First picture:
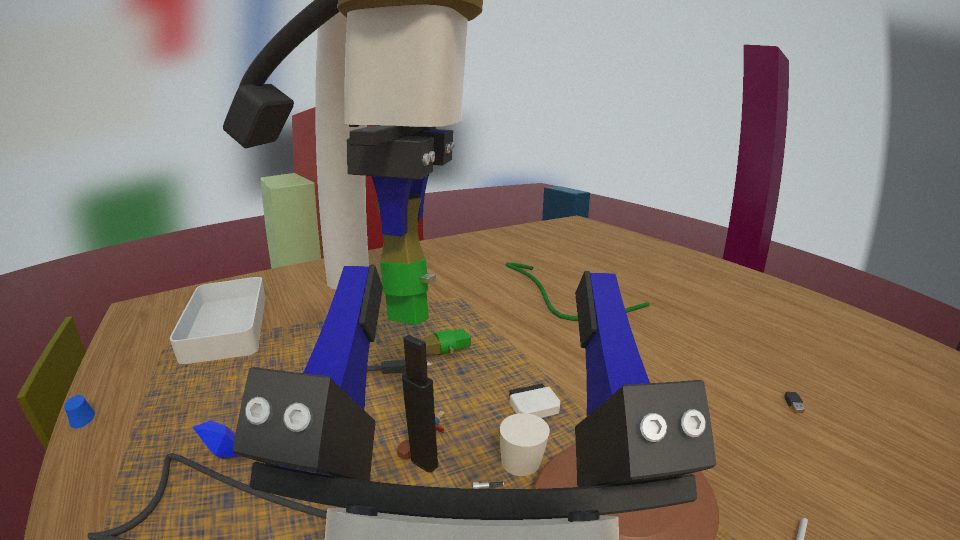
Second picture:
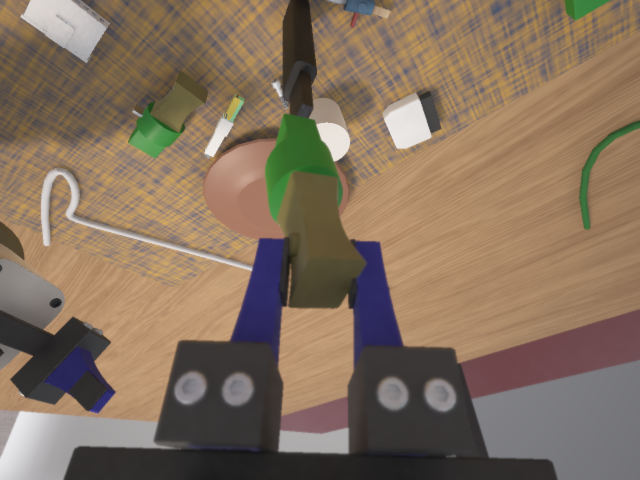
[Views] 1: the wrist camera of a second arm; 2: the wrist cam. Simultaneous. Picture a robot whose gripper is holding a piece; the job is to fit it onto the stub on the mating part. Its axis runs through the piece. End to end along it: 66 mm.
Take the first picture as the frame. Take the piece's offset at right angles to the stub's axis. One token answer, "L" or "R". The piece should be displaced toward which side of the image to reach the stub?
R
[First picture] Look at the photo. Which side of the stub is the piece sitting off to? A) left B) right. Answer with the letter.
A
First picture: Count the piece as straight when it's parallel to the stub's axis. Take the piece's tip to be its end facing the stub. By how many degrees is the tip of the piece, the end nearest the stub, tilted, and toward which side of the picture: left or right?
2° to the right
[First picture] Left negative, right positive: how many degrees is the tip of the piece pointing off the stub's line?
2°
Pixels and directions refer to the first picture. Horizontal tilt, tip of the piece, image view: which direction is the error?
Right
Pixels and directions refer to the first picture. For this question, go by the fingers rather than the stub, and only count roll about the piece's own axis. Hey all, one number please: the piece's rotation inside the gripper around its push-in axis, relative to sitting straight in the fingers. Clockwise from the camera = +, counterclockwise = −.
17°
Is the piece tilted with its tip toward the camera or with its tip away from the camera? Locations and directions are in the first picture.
It's tilted 8° with its tip toward the camera.
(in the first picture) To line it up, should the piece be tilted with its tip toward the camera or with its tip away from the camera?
Tilt it 8° with its tip away from the camera.
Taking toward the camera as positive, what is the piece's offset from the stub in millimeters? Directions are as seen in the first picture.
3.0 mm
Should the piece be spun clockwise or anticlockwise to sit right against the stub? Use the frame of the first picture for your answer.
clockwise
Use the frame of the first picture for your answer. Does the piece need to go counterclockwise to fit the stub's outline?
No
